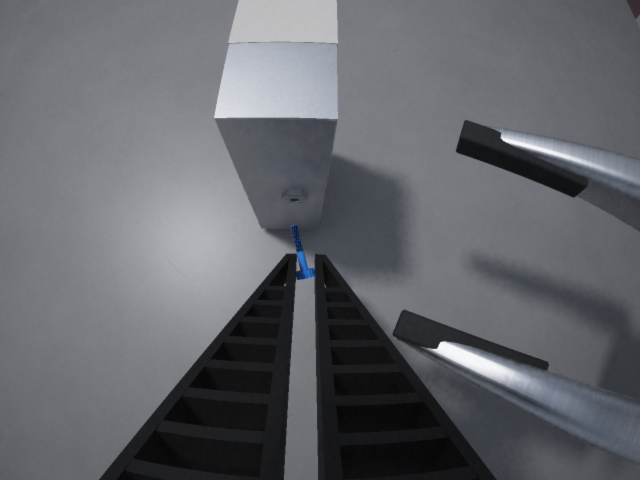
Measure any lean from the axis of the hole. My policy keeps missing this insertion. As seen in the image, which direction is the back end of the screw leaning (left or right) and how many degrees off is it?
Right, 15 degrees
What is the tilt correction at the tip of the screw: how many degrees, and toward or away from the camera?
14° away from the camera
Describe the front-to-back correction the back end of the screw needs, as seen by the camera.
Leaning toward the camera
